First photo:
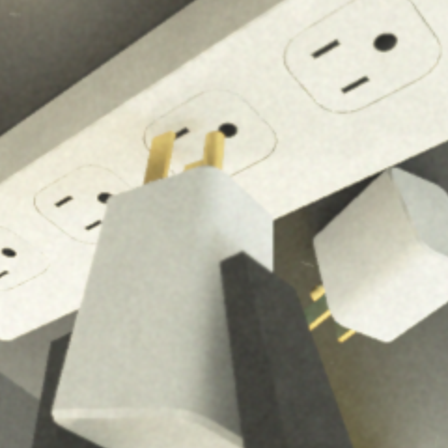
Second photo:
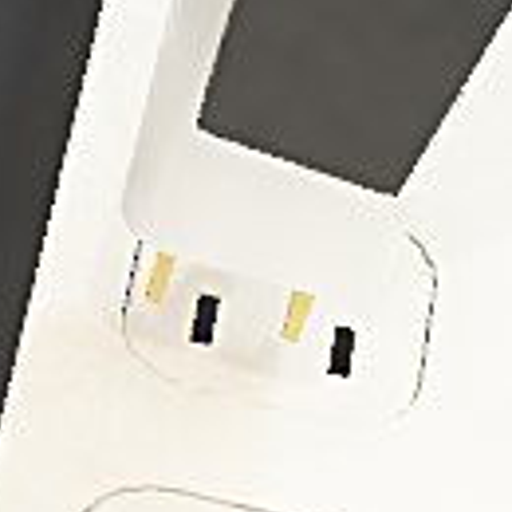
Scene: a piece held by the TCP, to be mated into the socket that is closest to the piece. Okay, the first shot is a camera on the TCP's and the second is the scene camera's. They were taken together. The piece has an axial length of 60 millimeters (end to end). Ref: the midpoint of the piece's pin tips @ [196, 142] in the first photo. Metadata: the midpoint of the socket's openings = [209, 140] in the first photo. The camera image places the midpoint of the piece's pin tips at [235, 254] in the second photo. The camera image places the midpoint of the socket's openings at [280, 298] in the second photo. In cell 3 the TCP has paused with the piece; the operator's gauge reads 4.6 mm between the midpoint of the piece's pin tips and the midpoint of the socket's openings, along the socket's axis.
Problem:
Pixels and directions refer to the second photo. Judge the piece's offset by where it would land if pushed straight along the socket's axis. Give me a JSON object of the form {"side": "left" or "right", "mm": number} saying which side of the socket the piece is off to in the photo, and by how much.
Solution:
{"side": "left", "mm": 4.9}

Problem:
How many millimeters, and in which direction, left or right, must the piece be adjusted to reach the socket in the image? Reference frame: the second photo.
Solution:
4.9 mm, right

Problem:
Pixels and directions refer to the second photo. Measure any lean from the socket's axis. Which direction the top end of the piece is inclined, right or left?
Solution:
It is inclined to the right.

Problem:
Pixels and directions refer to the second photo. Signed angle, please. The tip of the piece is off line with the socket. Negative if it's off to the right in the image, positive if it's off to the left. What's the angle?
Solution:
3°

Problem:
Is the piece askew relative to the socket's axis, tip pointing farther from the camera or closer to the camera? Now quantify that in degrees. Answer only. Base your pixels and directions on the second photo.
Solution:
Farther, 11 degrees

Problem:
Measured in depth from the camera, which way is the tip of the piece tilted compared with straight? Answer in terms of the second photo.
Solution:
Away from the camera
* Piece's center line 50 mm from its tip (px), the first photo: [165, 372]
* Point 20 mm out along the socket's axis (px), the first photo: [212, 203]
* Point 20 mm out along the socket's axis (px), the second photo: [321, 140]
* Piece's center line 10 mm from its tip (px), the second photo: [258, 192]
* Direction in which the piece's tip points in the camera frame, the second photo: [-0.03, 0.62, 0.78]
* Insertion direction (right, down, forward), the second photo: [-0.04, 0.77, 0.64]
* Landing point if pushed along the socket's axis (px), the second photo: [227, 290]
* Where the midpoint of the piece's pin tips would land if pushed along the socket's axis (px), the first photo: [195, 130]

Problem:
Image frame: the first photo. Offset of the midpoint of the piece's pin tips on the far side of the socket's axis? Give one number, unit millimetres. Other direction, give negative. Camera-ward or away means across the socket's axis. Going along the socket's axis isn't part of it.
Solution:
-3.7

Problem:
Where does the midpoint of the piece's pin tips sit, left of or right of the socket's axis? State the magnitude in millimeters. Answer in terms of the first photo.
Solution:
Left, 3.3 mm
